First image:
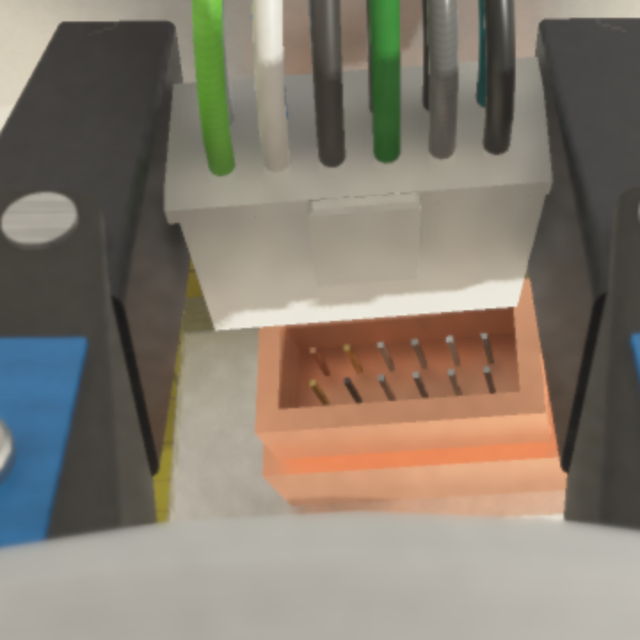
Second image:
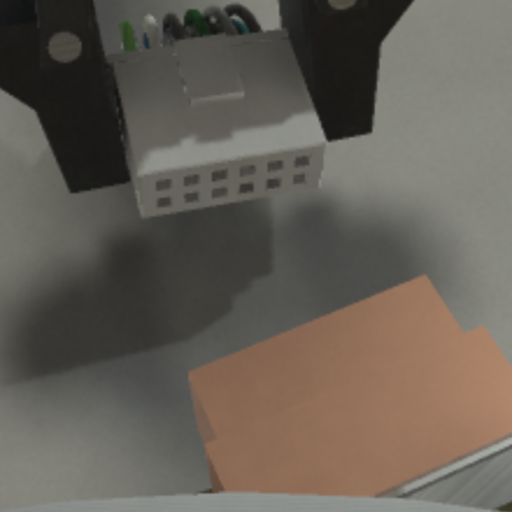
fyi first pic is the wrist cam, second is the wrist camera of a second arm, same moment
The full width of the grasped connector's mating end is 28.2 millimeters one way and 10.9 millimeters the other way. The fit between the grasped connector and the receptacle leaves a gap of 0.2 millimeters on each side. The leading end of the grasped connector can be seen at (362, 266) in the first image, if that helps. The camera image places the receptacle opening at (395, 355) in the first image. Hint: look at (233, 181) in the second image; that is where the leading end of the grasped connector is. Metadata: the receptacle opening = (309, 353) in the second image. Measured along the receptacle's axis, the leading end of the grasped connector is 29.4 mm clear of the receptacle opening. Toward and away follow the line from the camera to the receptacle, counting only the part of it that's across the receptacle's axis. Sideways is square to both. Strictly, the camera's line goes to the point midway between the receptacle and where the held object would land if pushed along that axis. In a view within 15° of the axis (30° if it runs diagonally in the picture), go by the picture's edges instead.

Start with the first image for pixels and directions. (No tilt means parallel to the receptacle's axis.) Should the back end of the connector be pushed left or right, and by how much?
Left, 9.4°
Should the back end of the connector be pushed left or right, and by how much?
Left, 9.4°
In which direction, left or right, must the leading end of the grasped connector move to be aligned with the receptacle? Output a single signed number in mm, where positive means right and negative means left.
-1
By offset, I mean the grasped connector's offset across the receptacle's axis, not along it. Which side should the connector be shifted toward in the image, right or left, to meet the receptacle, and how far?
Left, 1 mm
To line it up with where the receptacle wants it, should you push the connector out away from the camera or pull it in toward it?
Push out
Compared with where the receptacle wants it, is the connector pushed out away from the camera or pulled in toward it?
Pulled in
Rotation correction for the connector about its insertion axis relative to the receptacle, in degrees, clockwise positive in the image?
+4.1
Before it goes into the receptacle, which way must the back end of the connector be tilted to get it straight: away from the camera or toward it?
The back end must be tilted 4.5° away from the camera.
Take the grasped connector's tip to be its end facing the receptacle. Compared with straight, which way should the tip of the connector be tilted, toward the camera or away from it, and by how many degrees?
Toward the camera, 4.5°
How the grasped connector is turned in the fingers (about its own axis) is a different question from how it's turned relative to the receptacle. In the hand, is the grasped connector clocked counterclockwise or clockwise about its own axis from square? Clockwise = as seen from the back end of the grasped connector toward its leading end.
counterclockwise
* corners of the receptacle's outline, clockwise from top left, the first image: (280, 321), (513, 301), (520, 391), (278, 409)
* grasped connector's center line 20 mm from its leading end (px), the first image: (358, 159)
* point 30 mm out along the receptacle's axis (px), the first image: (343, 241)
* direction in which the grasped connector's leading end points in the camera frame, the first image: [0.02, 0.48, 0.88]
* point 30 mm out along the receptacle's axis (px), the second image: (222, 193)
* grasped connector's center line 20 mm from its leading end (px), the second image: (204, 85)
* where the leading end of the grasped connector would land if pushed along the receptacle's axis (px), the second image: (320, 339)
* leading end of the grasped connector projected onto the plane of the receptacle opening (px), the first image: (410, 374)
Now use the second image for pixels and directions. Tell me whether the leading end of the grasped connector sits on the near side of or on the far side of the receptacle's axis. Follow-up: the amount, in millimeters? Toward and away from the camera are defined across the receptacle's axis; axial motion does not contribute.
near side, 2 mm
